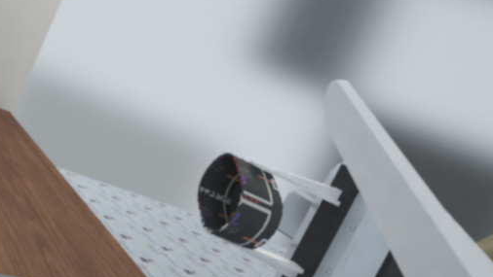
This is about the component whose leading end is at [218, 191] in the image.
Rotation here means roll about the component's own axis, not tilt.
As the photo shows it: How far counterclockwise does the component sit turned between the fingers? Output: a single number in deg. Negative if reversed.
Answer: -29
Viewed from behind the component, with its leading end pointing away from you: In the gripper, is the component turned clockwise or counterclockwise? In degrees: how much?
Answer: 29 degrees counterclockwise
